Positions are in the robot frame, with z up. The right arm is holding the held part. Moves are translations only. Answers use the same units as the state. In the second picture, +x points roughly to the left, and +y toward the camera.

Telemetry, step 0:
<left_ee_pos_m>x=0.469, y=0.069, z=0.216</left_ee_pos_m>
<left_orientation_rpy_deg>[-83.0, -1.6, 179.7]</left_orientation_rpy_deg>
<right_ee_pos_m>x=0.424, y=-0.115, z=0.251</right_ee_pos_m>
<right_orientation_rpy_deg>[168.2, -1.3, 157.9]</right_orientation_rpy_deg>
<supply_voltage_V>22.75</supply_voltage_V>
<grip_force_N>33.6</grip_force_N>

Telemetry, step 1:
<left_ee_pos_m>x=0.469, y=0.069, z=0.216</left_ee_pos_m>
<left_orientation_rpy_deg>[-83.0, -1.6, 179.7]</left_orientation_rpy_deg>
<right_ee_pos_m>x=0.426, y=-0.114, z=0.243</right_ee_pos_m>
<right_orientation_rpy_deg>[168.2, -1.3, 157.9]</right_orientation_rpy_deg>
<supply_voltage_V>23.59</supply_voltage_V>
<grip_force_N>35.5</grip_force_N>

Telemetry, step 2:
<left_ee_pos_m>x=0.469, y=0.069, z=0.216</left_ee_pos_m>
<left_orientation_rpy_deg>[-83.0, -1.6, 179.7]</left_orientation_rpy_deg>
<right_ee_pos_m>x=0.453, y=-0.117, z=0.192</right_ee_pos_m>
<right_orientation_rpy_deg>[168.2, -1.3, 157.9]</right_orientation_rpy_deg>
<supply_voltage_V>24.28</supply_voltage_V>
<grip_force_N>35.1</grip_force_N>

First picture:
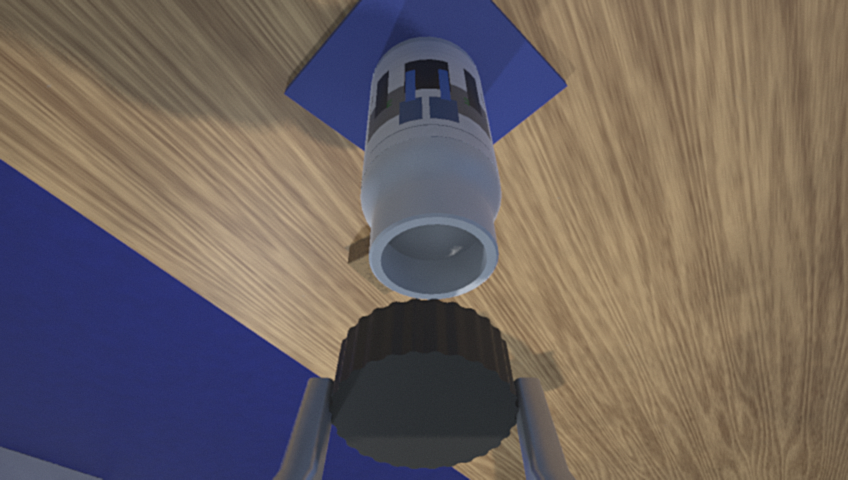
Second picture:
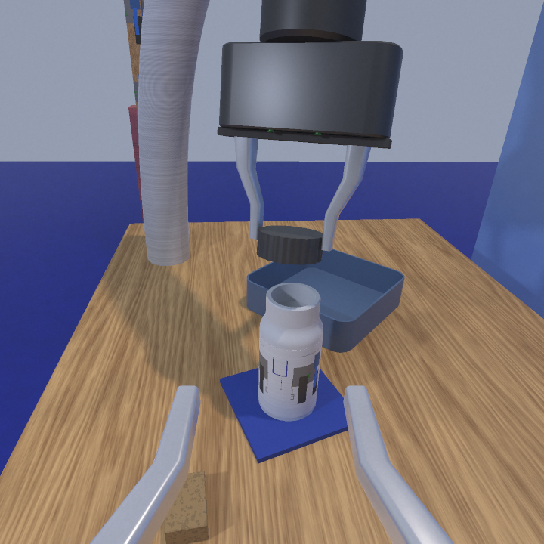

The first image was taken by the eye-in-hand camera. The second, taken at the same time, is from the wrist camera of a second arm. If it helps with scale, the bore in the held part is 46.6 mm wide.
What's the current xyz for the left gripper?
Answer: x=0.469, y=0.069, z=0.216

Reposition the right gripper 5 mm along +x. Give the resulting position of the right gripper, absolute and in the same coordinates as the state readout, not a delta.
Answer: x=0.458, y=-0.117, z=0.192

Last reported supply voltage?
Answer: 24.28 V
